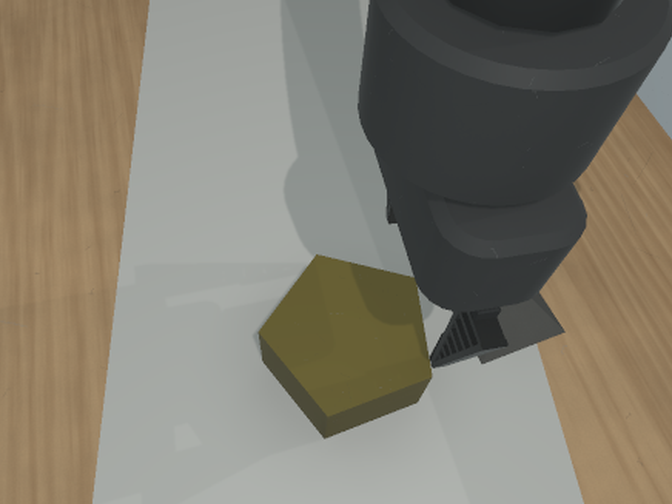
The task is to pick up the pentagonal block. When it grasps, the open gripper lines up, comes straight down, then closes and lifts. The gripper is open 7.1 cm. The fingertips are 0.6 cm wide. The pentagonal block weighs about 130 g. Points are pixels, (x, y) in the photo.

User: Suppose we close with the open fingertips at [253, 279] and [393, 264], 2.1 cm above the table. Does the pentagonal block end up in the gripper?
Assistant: No.
